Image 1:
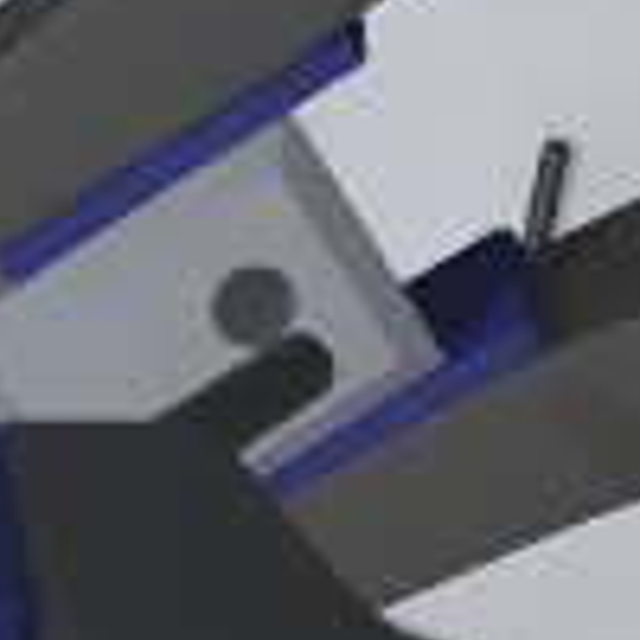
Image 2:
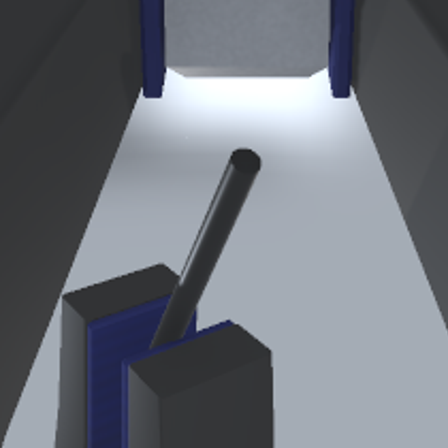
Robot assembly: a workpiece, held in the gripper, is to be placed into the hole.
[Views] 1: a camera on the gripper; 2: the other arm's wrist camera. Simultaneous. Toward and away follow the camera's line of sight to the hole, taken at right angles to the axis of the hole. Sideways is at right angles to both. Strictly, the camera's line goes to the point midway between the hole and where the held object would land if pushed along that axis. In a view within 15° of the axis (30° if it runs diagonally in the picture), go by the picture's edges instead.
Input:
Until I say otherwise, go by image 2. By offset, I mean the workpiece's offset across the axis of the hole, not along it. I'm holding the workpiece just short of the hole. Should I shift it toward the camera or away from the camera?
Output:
I should shift it away from the camera.

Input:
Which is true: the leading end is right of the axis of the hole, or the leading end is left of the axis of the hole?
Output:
Right

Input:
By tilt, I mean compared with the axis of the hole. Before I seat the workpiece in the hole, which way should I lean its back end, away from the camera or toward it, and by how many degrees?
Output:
Toward the camera, by 26 degrees.

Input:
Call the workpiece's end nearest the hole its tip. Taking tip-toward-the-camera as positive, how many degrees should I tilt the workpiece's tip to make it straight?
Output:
-26 degrees

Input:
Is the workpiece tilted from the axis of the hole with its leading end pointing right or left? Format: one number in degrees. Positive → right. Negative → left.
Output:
16

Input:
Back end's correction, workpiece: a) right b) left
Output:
a

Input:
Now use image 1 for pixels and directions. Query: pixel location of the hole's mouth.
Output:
(254, 307)

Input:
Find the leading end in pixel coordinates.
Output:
(301, 367)

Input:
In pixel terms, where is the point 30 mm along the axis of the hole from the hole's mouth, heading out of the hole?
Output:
(316, 468)

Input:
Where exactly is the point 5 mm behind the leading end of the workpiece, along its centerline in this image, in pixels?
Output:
(264, 392)

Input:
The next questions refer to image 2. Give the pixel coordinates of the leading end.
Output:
(246, 160)

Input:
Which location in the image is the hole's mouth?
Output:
(240, 62)

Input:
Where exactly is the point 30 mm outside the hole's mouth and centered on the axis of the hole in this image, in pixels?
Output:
(240, 280)

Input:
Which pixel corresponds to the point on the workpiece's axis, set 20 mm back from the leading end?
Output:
(206, 249)

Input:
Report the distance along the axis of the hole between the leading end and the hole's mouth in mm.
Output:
13 mm

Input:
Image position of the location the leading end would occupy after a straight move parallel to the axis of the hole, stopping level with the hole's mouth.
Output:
(246, 65)

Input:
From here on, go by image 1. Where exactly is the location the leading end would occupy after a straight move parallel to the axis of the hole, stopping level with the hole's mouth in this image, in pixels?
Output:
(276, 307)

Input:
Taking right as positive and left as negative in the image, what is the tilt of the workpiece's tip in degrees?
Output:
28°
